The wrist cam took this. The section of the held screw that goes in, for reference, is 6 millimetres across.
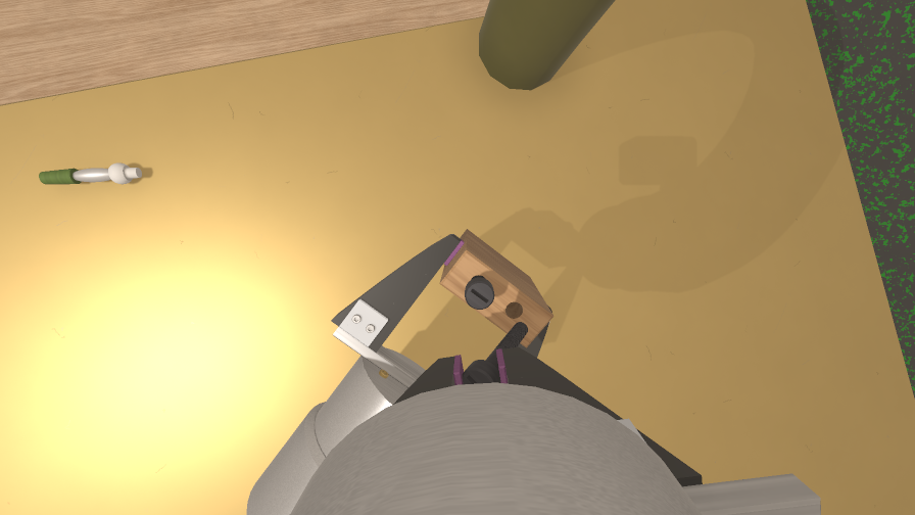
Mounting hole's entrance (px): [514, 310]
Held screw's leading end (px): [521, 328]
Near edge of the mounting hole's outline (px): [511, 302]
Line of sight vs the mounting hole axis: 20 degrees
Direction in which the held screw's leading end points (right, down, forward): [0.44, -0.24, 0.86]
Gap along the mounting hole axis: 11 mm
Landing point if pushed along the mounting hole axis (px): [517, 318]
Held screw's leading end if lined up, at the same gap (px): [517, 319]
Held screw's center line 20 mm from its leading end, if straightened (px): [528, 349]
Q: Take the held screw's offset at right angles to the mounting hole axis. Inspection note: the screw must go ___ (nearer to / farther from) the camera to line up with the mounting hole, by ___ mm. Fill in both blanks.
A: Nearer to, 4 mm
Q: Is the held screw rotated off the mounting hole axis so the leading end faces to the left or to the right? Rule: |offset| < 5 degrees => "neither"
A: Right
